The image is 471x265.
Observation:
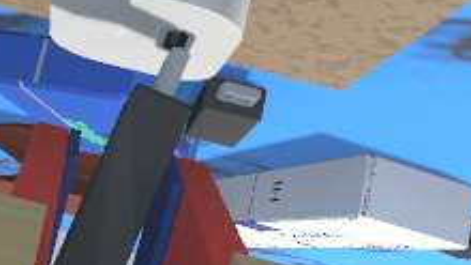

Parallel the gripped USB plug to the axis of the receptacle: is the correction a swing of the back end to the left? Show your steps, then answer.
Leading end at (177,56)
20 mm back along its center line: (117,196)
If it were straight, that would be at (143,204)
The difference has a component of 27.4 px to the left
At about 7.98 px/mm, that's 27.4 / 7.98 = 3.4 mm
Its back end leans asin(3.4 / 20) = 10° that way, so its leading end points to the right
Final answer: No

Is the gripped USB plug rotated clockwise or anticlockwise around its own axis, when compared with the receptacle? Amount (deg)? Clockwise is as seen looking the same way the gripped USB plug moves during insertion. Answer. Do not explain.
2° clockwise
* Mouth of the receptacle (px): (175,41)
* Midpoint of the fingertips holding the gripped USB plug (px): (102,215)
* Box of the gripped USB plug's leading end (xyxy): [165, 45, 190, 66]
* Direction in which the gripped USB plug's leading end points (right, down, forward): [0.39, -0.90, 0.21]
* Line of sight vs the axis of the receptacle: 71°
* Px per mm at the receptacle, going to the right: 7.6
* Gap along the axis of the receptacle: 2.2 mm
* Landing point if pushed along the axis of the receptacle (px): (181,40)
